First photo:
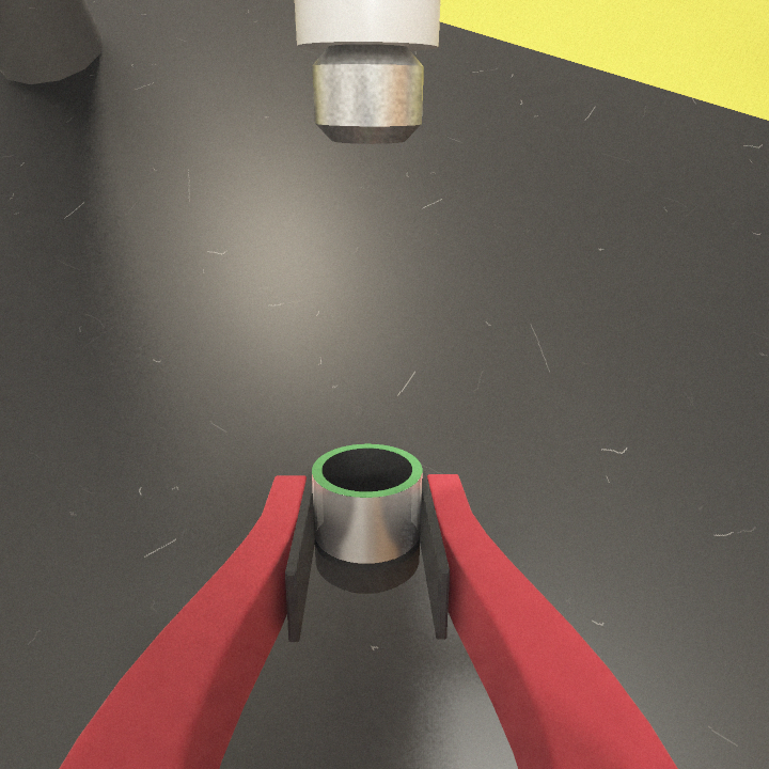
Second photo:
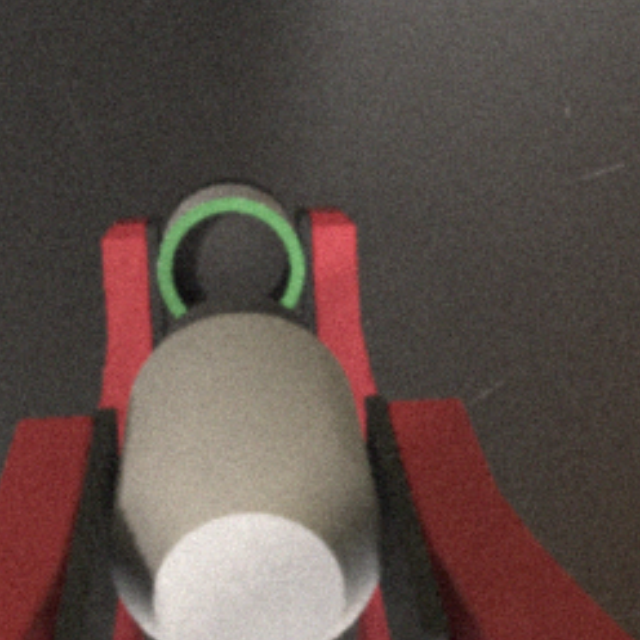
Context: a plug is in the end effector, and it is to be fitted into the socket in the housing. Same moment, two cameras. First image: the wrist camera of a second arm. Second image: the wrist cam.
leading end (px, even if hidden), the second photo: [239, 362]
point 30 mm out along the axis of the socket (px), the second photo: [233, 315]
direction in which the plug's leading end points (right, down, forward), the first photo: [-0.01, 0.88, 0.47]
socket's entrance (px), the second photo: [231, 270]
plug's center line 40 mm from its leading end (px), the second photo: [248, 561]
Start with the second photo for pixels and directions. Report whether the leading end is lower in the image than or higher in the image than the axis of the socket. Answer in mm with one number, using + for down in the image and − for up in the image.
-2.8
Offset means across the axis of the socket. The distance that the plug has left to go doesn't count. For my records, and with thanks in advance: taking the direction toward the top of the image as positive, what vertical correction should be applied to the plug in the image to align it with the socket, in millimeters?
-2.8 mm
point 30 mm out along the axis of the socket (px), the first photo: [366, 328]
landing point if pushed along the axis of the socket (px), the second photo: [233, 252]
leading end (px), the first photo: [368, 140]
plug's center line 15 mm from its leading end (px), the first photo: [368, 39]
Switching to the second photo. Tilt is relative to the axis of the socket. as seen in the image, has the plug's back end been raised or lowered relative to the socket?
it's been lowered.
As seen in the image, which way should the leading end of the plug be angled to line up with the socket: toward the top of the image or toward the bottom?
bottom
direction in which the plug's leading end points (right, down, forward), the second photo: [-0.05, -0.28, 0.96]
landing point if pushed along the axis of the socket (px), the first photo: [369, 462]
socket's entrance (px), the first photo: [367, 468]
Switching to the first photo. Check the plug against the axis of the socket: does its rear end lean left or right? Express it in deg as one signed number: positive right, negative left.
0
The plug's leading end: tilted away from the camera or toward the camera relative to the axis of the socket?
away
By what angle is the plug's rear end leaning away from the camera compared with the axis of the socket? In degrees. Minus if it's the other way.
-8
